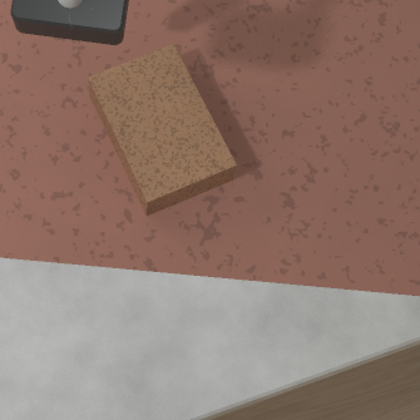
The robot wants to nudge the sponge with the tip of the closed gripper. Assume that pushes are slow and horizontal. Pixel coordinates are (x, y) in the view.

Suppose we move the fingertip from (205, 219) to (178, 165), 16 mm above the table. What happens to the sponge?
It slides along with almost no turn.
